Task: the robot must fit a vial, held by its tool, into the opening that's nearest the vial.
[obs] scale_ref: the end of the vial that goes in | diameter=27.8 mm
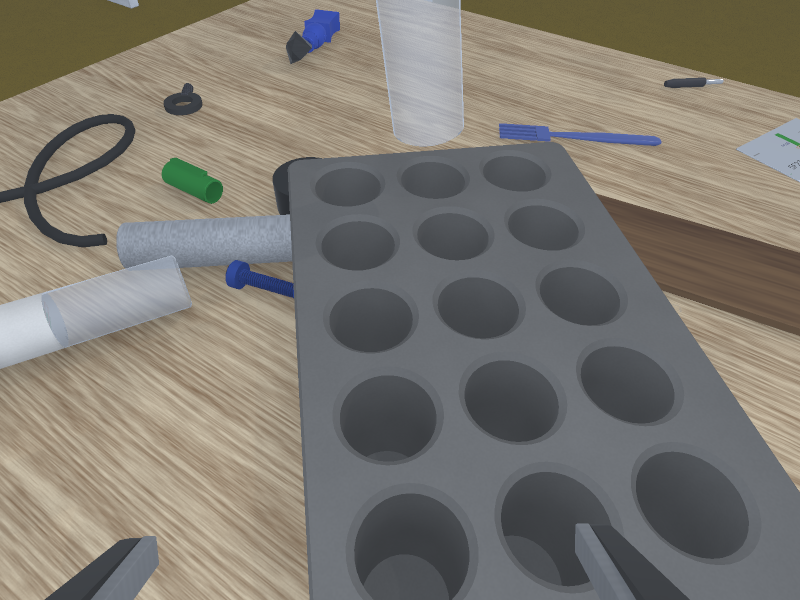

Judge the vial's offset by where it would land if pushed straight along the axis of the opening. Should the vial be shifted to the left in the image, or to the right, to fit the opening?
It should be shifted to the right.

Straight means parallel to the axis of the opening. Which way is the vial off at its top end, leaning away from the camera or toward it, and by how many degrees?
Away from the camera, 2°

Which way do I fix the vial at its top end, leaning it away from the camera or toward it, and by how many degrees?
Toward the camera, 2°

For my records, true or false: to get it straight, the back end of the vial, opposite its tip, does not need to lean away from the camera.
True

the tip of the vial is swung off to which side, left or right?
right

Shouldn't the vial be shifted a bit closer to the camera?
No

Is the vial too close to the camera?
Yes.
